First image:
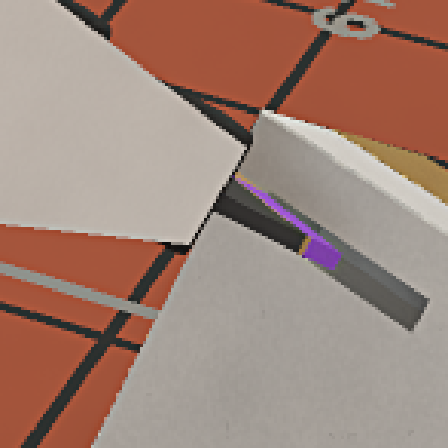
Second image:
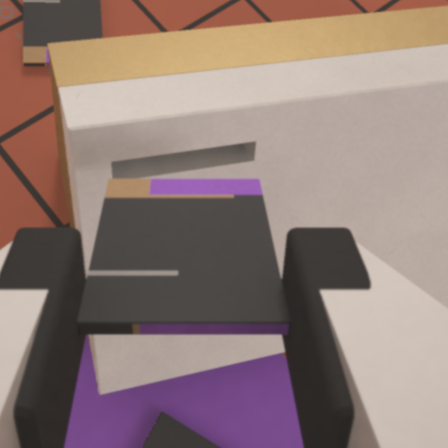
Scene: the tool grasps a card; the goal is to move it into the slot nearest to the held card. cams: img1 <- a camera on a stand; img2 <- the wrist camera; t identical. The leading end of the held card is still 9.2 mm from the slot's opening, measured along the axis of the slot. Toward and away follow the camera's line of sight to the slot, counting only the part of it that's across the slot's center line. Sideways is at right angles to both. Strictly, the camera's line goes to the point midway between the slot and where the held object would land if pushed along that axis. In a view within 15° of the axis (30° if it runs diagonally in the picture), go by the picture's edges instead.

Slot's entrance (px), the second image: (185, 161)
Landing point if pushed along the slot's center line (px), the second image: (169, 153)
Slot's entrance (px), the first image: (339, 260)
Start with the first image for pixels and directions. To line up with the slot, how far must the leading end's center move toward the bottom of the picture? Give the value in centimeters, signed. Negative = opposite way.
+0.29
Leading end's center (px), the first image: (283, 219)
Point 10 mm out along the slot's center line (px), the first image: (288, 247)
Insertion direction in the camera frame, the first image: [0.65, 0.24, 0.72]
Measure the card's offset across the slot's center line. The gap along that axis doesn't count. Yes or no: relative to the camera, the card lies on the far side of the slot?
Yes
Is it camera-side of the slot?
No.
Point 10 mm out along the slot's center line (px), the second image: (202, 194)
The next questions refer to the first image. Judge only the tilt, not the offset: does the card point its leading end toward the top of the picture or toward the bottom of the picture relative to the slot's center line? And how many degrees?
Down, 9°
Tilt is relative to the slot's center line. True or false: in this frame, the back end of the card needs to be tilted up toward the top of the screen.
False
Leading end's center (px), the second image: (183, 183)
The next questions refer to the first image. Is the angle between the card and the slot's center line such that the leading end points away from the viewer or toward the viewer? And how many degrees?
Toward, 14°
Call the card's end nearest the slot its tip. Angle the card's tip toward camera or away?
away
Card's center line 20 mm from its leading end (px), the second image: (183, 262)
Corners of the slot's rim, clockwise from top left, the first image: (269, 190), (429, 299), (412, 333), (253, 222)
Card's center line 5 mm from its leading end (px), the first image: (252, 203)
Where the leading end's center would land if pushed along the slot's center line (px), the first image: (330, 231)
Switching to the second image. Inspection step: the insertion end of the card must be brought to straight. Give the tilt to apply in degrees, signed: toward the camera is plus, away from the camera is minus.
11°
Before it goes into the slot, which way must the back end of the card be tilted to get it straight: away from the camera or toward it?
The back end must be tilted 11° away from the camera.
